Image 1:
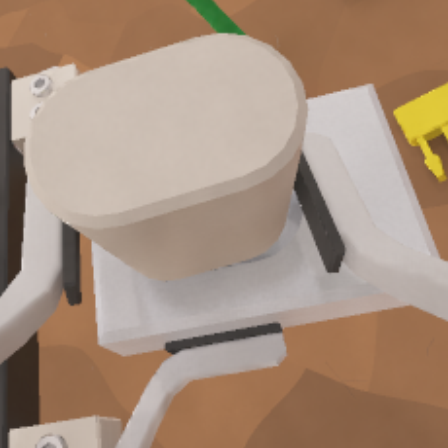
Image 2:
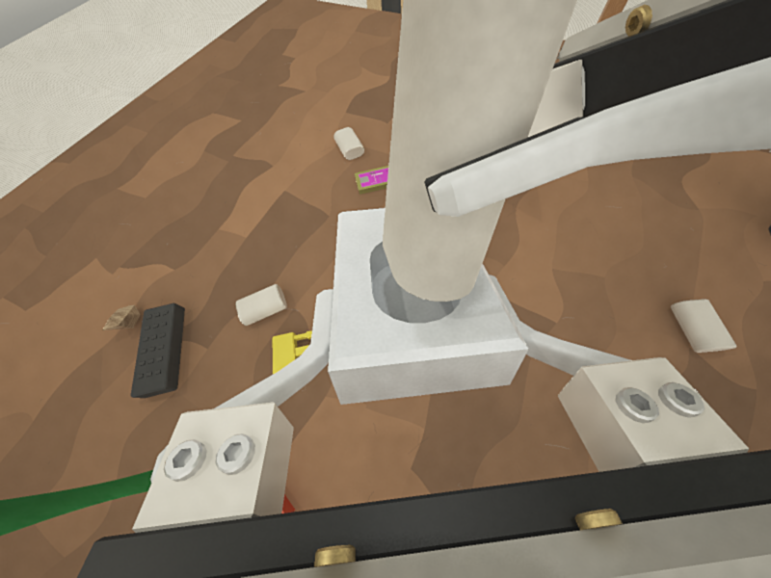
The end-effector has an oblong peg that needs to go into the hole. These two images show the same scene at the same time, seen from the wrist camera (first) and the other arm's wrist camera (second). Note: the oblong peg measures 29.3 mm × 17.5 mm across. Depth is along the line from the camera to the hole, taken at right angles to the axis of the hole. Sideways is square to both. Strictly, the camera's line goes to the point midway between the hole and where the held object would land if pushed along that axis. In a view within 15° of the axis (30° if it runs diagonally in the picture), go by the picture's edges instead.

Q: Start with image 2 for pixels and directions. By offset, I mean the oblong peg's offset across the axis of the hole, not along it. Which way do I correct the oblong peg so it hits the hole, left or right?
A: left

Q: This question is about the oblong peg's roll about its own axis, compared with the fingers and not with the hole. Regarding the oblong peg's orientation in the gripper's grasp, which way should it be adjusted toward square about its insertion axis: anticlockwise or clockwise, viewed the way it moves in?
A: Clockwise

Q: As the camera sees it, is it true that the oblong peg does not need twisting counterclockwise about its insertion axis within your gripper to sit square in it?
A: Yes

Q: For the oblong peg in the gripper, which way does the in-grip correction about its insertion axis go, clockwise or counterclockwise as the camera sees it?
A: clockwise

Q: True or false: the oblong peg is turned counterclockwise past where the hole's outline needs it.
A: True

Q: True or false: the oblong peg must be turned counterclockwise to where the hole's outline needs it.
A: False

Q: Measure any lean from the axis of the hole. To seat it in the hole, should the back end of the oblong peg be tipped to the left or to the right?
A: left

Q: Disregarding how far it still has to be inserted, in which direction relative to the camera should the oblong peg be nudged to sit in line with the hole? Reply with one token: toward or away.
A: away

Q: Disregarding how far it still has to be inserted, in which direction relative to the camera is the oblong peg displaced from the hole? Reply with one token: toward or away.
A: toward

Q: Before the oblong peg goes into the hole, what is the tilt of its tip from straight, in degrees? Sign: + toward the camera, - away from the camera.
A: +6°

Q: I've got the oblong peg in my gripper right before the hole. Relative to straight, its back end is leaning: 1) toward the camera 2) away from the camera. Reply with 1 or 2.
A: 2
